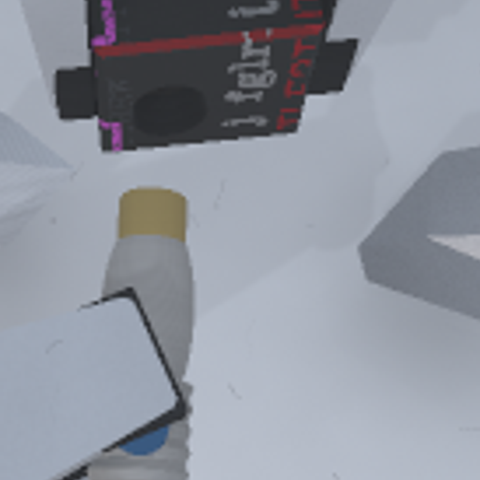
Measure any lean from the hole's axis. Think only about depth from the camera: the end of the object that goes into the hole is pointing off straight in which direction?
Toward the camera

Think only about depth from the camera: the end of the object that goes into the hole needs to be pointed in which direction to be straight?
Away from the camera

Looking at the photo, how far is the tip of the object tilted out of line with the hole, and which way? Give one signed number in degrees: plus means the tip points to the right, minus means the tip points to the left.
11°

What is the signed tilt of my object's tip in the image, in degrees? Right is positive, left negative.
11°

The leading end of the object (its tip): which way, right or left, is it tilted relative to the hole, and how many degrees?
Right, 11°

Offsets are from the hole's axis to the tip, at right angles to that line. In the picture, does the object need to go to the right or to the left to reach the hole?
It needs to go to the right.

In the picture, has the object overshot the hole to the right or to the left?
It has overshot to the left.

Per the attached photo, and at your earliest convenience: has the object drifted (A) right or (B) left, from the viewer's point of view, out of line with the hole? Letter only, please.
B

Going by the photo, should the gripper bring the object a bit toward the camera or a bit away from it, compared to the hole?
A bit toward the camera, 8.9 mm.
